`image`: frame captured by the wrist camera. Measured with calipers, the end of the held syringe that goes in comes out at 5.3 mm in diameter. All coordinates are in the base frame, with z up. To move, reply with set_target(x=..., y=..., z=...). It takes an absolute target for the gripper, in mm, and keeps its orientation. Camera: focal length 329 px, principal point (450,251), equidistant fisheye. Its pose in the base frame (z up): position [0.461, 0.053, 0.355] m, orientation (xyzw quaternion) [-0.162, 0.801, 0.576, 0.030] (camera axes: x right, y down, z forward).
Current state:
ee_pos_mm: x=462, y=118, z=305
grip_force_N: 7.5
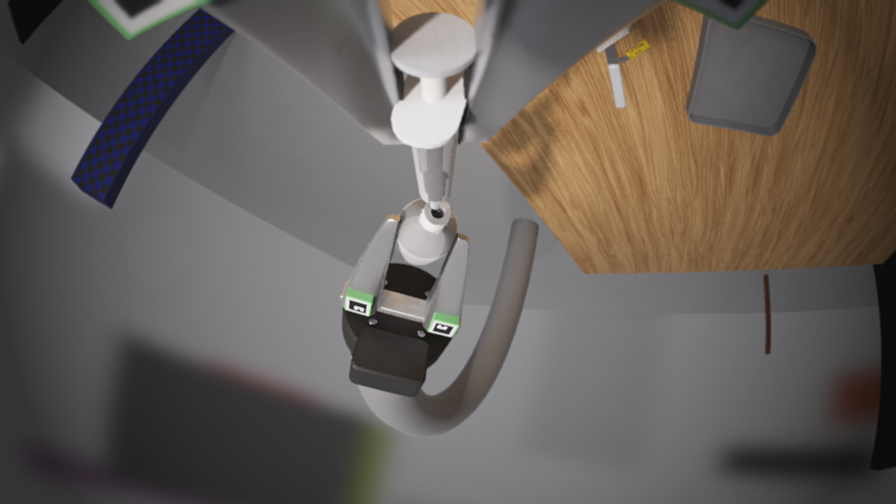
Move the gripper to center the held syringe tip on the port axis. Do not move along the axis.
set_target(x=460, y=118, z=306)

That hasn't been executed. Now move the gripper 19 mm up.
set_target(x=462, y=118, z=324)
